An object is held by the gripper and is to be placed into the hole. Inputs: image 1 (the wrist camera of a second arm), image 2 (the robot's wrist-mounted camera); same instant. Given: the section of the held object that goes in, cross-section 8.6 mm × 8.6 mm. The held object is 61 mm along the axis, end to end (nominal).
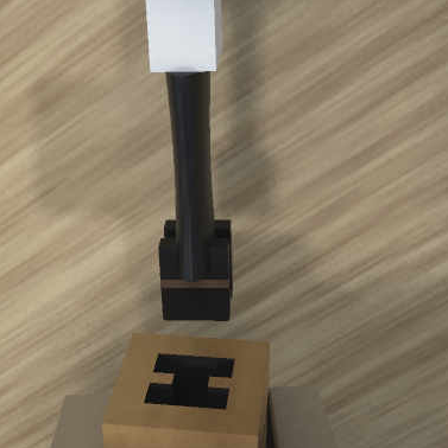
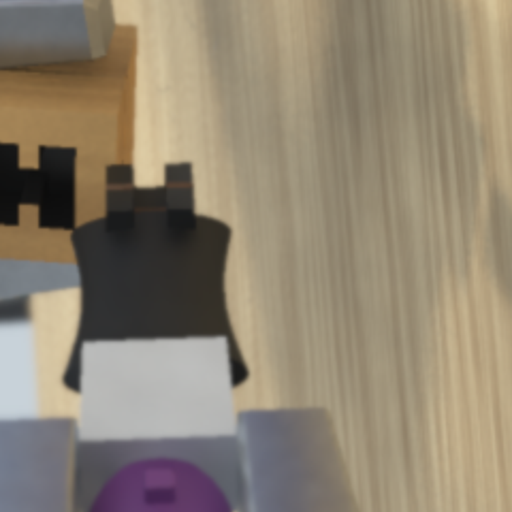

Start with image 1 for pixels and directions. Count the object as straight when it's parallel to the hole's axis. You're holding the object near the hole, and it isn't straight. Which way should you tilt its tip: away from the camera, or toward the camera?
away
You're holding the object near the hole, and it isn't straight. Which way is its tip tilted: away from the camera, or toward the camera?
toward
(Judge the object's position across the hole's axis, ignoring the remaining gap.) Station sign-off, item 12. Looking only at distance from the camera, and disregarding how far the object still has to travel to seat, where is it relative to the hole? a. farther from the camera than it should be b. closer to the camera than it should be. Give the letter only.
a
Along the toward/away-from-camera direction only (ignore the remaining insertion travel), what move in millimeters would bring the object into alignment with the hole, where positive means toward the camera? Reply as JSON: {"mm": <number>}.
{"mm": 12.8}
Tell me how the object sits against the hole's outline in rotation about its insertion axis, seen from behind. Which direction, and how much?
Counterclockwise, 4 degrees
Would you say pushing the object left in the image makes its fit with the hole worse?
No
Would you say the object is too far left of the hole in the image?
No
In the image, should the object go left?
Yes
